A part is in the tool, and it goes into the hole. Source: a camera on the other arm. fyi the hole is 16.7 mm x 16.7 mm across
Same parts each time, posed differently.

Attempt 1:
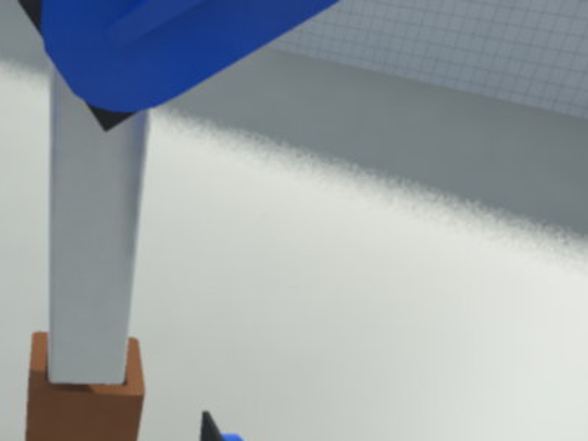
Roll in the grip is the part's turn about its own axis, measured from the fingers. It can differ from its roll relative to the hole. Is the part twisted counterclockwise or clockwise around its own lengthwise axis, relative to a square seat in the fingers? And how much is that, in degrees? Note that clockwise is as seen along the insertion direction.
0 degrees

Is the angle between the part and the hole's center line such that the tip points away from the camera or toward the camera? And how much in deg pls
Away, 12 degrees

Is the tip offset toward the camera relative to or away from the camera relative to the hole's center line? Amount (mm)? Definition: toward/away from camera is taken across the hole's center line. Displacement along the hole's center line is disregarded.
Toward, 5 mm

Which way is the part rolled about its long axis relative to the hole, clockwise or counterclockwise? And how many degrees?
0 degrees
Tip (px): (85, 357)
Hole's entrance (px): (85, 361)

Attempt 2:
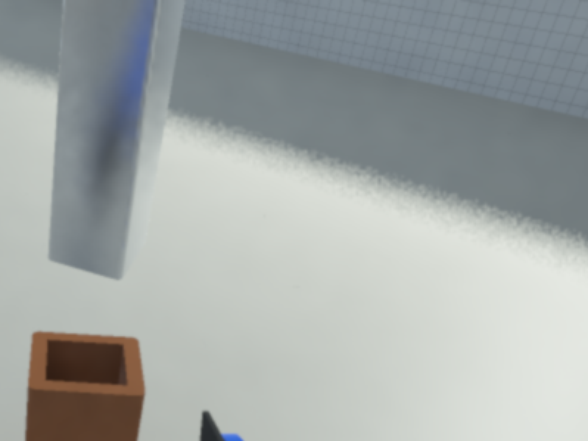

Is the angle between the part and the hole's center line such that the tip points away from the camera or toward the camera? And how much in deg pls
Away, 10 degrees

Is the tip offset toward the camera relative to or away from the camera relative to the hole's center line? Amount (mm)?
0 mm

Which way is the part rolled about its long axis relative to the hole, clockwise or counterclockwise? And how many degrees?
Clockwise, 22 degrees
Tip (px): (97, 249)
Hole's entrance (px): (85, 361)

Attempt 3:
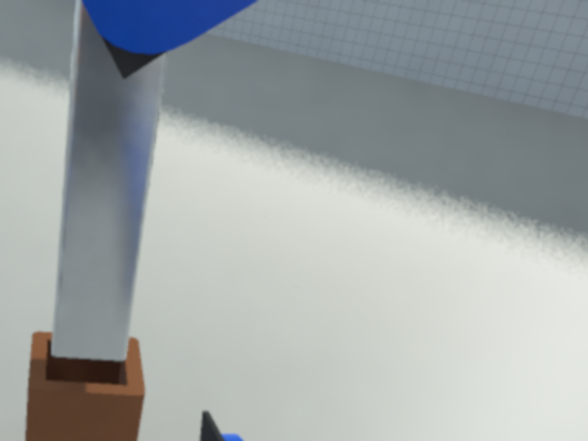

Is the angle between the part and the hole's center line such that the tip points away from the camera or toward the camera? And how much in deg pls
0 degrees

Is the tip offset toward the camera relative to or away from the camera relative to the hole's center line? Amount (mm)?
0 mm

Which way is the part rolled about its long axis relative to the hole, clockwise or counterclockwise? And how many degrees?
0 degrees
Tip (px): (88, 339)
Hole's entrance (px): (85, 361)

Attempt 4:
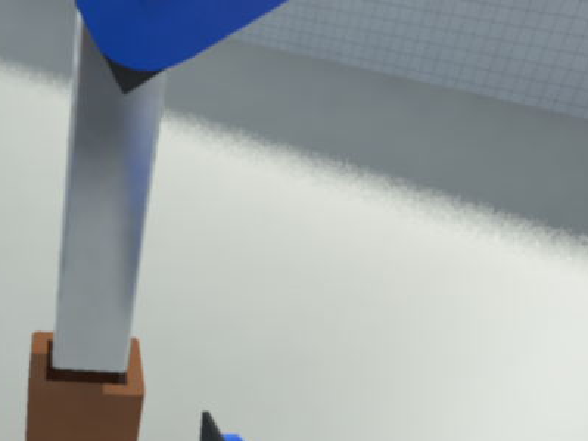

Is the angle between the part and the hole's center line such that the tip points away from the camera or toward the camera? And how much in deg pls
0 degrees

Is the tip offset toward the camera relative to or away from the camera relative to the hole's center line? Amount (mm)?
Toward, 1 mm

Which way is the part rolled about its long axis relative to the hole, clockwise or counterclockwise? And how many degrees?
0 degrees
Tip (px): (88, 351)
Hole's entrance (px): (85, 361)

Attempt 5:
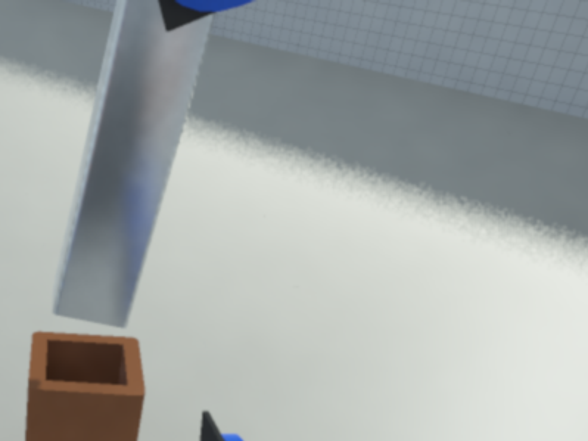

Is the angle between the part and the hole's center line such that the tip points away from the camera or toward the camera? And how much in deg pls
Toward, 5 degrees

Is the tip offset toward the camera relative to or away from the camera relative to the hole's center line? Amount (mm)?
0 mm

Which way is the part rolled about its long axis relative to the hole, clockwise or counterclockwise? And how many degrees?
0 degrees
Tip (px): (88, 306)
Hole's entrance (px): (85, 361)

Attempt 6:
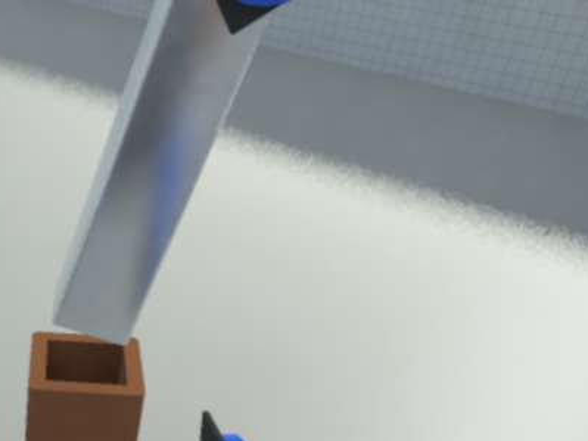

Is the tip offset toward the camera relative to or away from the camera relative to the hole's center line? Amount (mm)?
Toward, 6 mm

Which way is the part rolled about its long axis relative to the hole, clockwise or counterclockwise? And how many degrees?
Clockwise, 1 degree
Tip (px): (89, 316)
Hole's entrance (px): (85, 361)

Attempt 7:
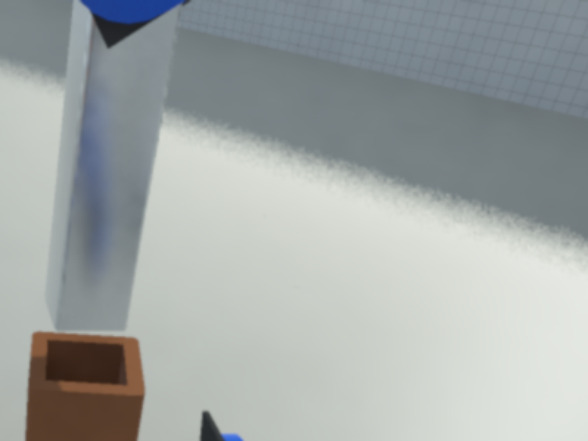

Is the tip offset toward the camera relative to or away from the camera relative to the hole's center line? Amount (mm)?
Away, 5 mm

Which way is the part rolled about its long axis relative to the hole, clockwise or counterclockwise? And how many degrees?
Counterclockwise, 11 degrees
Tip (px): (84, 313)
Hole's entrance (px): (85, 361)

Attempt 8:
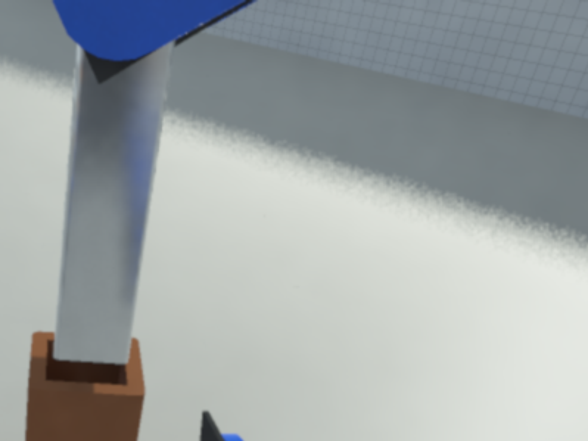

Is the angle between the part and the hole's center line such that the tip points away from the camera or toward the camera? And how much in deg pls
0 degrees

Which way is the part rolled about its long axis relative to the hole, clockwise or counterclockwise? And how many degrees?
0 degrees
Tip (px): (90, 342)
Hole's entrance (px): (85, 361)
